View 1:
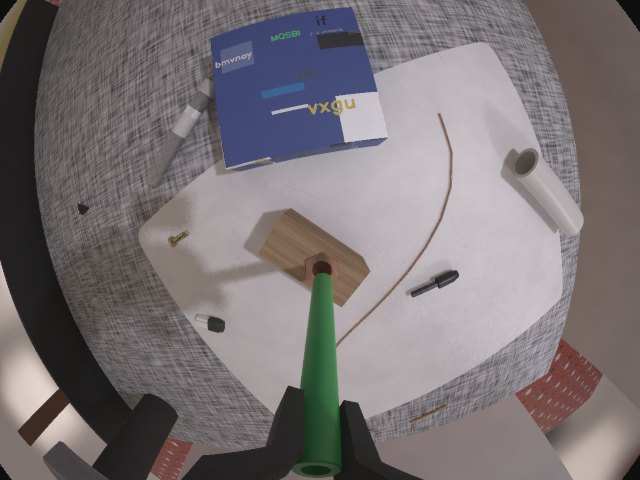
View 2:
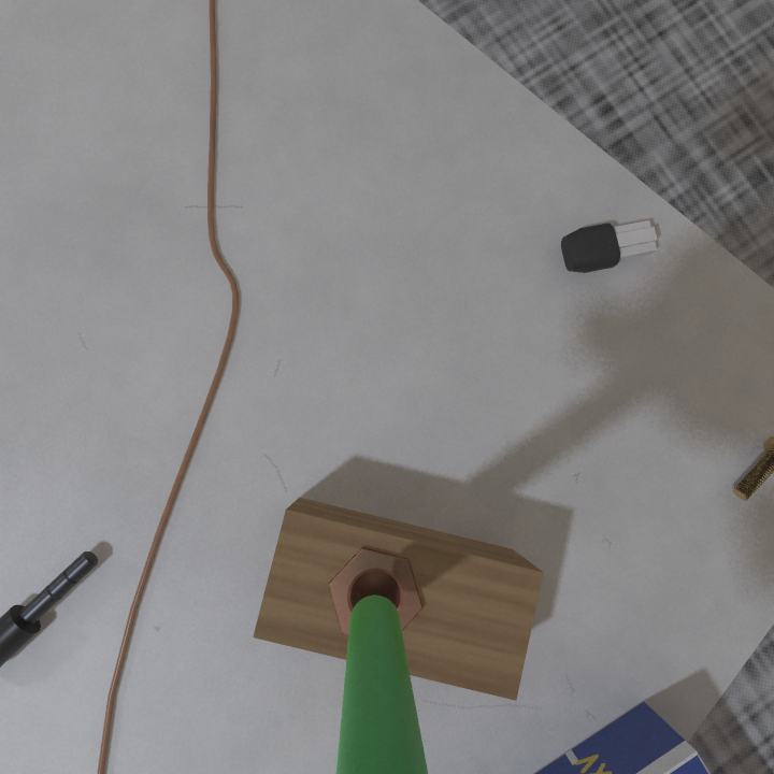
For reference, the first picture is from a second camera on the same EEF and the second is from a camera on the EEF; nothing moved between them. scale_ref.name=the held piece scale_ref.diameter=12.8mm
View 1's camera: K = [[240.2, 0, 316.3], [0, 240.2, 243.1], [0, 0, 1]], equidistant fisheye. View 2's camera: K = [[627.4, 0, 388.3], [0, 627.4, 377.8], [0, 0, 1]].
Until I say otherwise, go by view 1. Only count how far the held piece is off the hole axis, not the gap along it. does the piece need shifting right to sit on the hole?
no

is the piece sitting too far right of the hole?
yes

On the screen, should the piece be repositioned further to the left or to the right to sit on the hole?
It should be repositioned further to the left.
